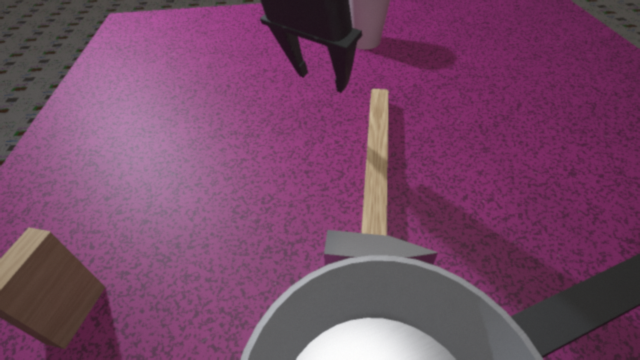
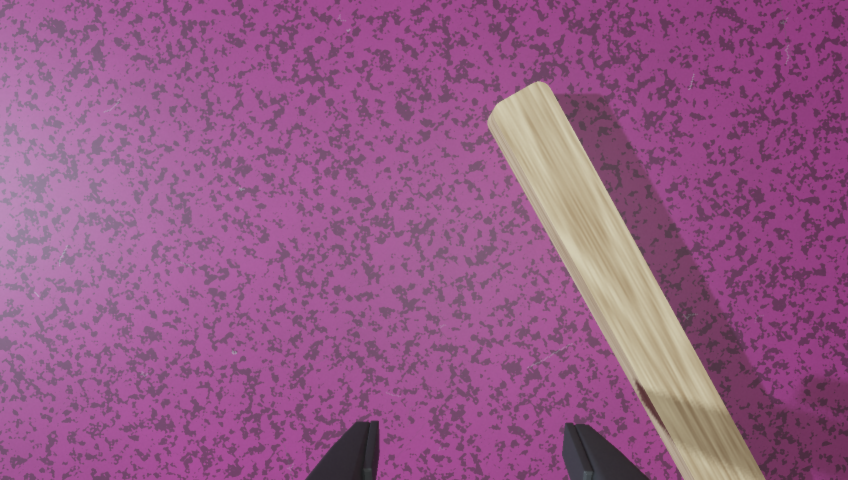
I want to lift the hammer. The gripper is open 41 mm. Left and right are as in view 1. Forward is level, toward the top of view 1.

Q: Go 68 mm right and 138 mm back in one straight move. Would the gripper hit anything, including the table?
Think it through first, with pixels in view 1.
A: Path of the gripper's tip: (322, 82) to (418, 186)
Height above the table: 65 mm to 65 mm
Nothing is in the way.
Answer: No.
